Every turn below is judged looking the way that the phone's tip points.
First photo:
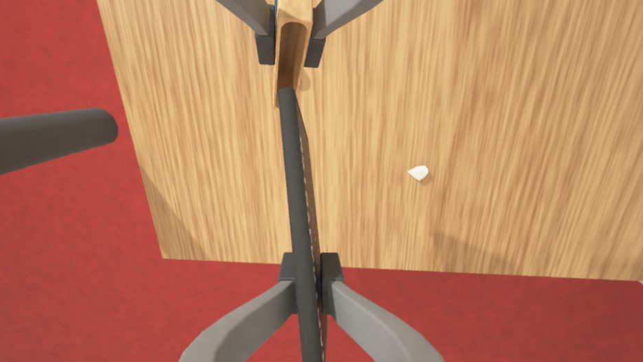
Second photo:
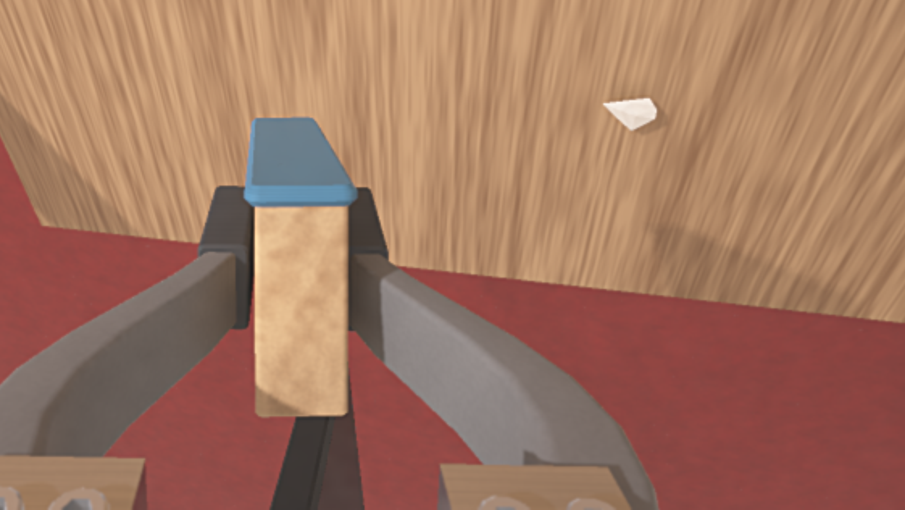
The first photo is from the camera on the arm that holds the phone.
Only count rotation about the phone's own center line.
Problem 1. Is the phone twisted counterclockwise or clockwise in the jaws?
counterclockwise

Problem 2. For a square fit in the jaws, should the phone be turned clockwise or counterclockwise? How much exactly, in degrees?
clockwise, 5°
